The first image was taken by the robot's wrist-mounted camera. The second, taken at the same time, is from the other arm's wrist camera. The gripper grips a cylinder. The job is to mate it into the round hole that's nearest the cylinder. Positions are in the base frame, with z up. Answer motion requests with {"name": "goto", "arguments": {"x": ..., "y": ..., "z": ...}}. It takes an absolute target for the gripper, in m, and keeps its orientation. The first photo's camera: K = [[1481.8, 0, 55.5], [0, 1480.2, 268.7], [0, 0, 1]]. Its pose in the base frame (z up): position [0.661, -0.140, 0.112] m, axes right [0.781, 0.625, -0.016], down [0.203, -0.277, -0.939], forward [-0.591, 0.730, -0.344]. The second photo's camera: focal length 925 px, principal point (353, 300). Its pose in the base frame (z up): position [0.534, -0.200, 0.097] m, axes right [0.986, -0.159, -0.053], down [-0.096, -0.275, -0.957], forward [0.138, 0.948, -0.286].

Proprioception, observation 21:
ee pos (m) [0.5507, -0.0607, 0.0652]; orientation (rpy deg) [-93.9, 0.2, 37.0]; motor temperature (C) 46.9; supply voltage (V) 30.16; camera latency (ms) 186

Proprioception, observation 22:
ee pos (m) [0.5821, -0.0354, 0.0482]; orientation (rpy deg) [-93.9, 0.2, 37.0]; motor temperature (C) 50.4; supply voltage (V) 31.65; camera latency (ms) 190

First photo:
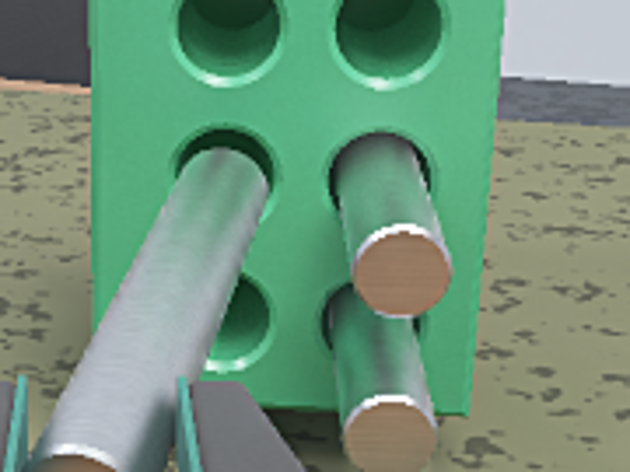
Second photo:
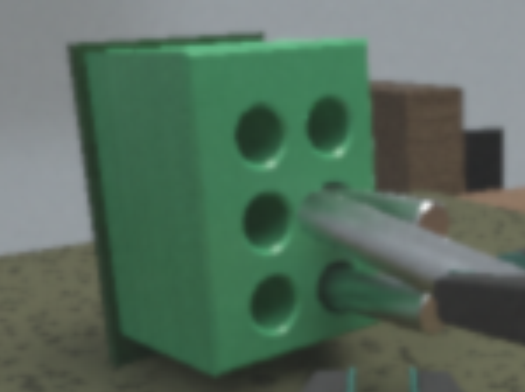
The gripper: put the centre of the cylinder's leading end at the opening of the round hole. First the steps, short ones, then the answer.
Now at [0.5821, -0.0354, 0.0482]
Move by [-0.0112, 0.0179, -0.0049]
x: 0.5821 - 0.0112 = 0.5709
y: -0.0354 + 0.0179 = -0.0175
z: 0.0482 - 0.0049 = 0.0433
=> {"name": "goto", "arguments": {"x": 0.5709, "y": -0.0175, "z": 0.0433}}

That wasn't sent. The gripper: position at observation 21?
[0.5507, -0.0607, 0.0652]
